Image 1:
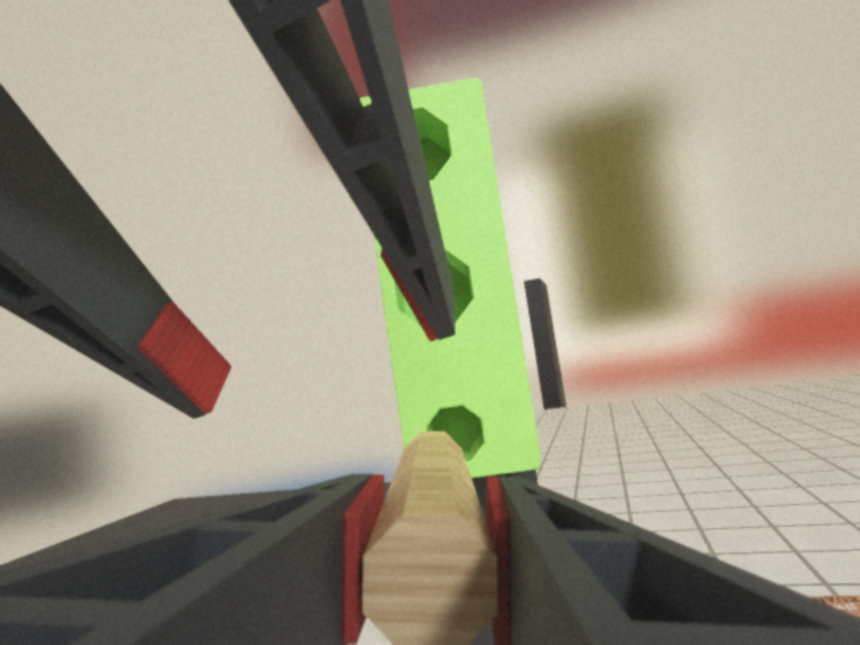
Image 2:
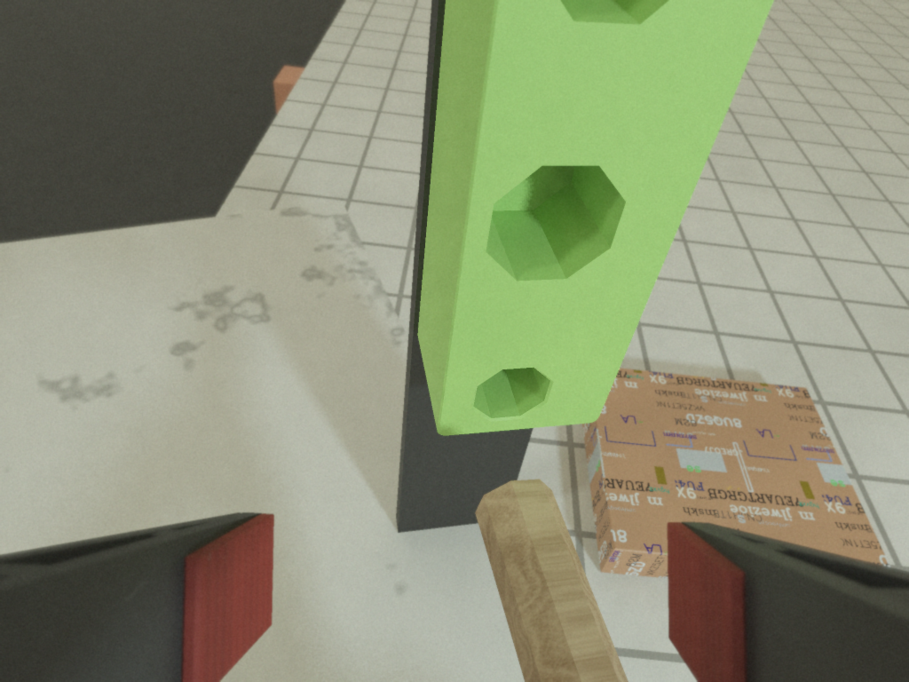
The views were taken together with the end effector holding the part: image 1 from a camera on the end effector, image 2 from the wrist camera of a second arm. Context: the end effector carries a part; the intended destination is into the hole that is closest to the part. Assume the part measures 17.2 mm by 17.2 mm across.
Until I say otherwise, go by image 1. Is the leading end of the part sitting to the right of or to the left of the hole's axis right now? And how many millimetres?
left, 6.4 mm

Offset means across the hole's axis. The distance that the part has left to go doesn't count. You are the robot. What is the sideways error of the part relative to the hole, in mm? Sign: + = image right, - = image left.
-6.4 mm

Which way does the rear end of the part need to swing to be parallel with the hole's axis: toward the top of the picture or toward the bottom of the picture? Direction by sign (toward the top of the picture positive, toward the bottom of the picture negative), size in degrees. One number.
-1

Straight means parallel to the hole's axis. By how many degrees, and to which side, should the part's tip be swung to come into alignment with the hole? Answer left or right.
3 degrees, right

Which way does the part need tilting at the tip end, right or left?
Right

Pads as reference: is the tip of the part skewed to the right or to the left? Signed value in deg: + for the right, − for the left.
-3

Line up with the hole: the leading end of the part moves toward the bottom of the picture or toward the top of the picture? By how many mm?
up, 3.3 mm

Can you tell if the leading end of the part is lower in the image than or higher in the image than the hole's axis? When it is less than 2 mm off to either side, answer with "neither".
lower

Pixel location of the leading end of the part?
(432, 460)

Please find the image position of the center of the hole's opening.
(455, 435)

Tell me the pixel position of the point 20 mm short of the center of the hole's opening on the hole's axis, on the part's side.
(454, 444)

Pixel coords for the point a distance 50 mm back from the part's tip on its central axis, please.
(431, 501)

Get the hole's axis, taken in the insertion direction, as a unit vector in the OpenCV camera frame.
[0.07, 0.05, 1.00]

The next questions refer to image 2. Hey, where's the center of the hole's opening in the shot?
(512, 395)

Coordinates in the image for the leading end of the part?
(513, 501)

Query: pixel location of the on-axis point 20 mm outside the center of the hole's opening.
(532, 458)

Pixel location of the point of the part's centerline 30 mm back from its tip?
(558, 631)

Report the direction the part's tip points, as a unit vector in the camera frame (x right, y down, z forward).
[-0.23, -0.69, 0.68]

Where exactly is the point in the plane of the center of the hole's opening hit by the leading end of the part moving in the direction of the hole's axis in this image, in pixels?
(486, 403)

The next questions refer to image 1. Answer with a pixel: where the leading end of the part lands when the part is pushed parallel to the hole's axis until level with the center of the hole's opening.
(437, 444)
